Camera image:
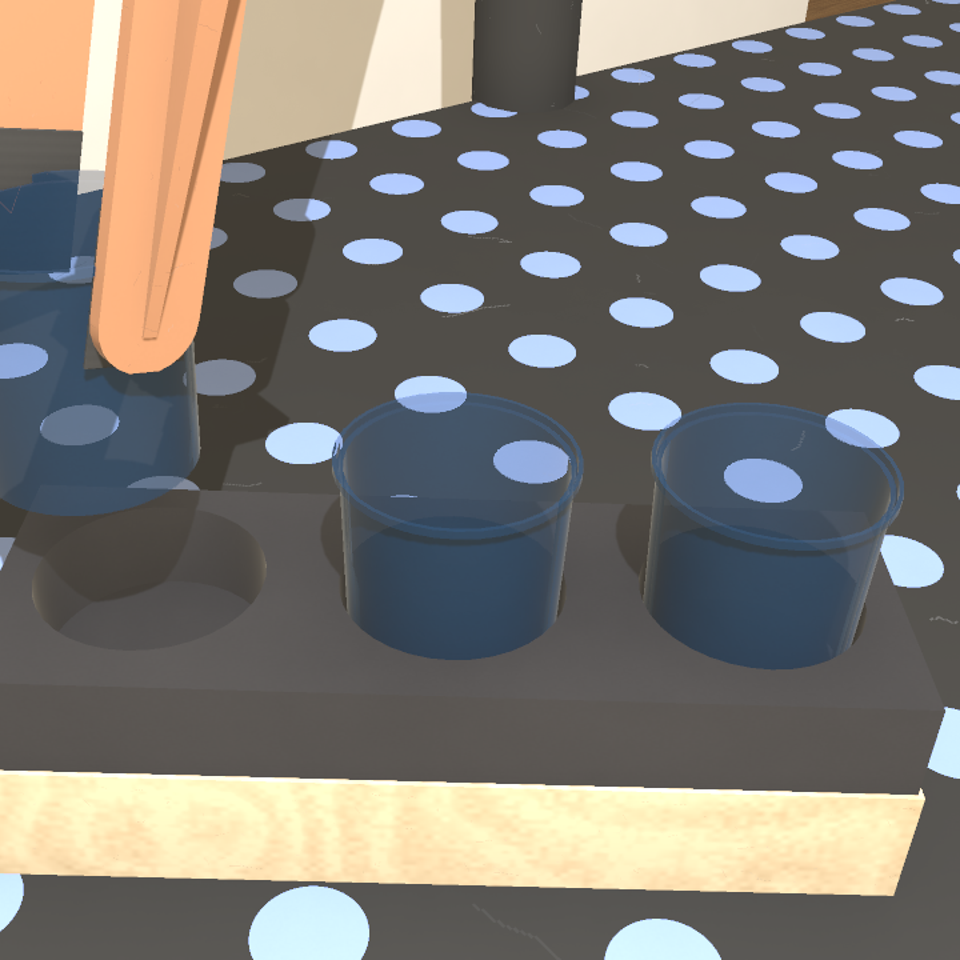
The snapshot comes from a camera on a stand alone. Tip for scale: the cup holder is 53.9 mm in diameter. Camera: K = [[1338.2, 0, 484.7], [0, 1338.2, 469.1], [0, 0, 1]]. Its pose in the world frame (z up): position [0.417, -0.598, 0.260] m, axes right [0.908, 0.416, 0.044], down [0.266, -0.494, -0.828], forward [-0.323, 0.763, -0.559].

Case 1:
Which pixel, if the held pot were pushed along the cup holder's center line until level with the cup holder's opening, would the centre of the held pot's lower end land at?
(104,530)

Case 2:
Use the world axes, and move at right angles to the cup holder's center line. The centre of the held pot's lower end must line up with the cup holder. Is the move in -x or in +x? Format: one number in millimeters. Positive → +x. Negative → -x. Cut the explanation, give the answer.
19.9

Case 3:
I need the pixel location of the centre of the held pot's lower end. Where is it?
(94,456)

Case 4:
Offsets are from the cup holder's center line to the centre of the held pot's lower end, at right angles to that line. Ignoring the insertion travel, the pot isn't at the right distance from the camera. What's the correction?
Bring it closer to the camera.

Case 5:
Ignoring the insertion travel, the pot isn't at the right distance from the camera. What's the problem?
It's too far from the camera.

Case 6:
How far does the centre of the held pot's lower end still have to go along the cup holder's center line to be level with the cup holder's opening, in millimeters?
22.0 mm

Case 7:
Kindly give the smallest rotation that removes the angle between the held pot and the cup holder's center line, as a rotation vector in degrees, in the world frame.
[0, 1, 0]

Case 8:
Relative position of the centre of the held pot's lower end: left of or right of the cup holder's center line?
left

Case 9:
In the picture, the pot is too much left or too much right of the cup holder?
Too much left

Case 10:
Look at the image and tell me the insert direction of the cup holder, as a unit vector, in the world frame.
[0.00, 0.00, -1.00]

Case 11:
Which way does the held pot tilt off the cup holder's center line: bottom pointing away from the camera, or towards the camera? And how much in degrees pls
1.1° towards

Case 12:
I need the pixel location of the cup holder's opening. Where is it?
(150,573)

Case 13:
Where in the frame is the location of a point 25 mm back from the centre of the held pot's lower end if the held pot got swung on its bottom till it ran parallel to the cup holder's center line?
(80,363)

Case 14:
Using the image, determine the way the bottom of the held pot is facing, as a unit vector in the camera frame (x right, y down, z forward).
[-0.03, 0.84, 0.55]

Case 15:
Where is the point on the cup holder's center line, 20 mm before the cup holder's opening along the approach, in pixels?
(142,504)
